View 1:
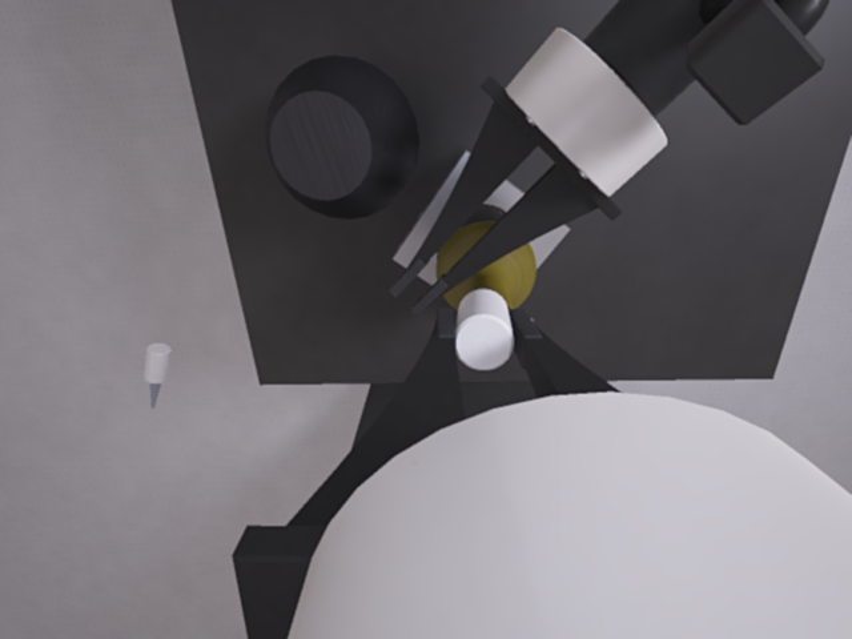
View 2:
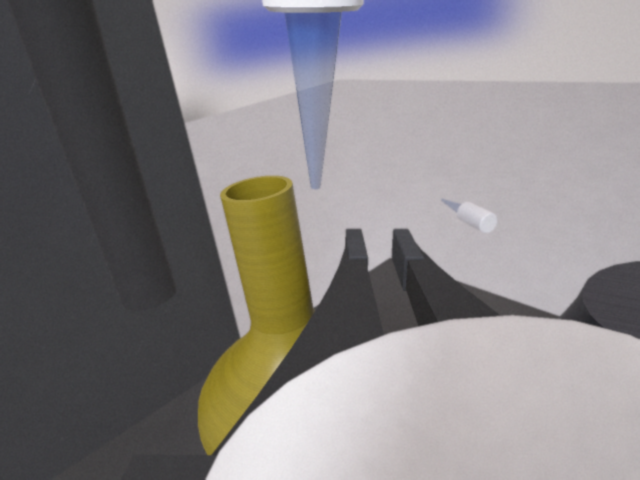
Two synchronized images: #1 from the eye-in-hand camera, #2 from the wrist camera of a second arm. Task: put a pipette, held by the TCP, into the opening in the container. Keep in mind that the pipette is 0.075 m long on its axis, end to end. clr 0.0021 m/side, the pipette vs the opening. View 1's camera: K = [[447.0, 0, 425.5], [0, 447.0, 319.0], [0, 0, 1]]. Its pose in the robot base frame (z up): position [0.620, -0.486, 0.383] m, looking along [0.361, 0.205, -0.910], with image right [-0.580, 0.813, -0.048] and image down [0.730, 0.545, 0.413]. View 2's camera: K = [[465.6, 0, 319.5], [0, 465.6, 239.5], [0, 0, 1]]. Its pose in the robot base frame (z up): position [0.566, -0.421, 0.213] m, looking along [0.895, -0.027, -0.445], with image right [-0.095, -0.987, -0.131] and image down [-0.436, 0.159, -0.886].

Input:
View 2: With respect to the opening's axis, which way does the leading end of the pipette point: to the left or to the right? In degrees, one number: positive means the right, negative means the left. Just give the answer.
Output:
-6.7
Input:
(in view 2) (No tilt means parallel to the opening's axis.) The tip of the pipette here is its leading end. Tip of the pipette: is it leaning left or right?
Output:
Left.
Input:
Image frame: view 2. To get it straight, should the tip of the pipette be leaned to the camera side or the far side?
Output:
Lean it 3.1° to the camera side.
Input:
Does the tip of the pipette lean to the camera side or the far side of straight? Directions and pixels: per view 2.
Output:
It leans to the far side, by 3.1°.
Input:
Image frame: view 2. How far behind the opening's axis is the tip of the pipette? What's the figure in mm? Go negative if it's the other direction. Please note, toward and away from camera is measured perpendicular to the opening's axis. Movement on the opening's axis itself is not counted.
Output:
-7.9
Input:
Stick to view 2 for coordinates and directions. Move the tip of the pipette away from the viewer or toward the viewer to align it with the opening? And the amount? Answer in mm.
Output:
Away, 7.9 mm
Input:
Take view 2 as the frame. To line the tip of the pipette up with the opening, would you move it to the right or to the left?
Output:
Left
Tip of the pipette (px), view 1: (482, 289)
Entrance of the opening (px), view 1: (496, 316)
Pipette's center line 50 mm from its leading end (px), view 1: (483, 320)
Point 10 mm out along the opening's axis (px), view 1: (498, 324)
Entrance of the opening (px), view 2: (256, 188)
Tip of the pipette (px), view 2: (315, 187)
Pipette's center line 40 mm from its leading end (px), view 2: (313, 5)
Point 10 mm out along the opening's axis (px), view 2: (248, 150)
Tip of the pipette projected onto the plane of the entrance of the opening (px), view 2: (315, 188)
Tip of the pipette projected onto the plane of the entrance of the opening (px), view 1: (482, 289)
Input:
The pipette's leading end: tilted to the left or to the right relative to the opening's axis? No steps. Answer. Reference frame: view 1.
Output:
Right
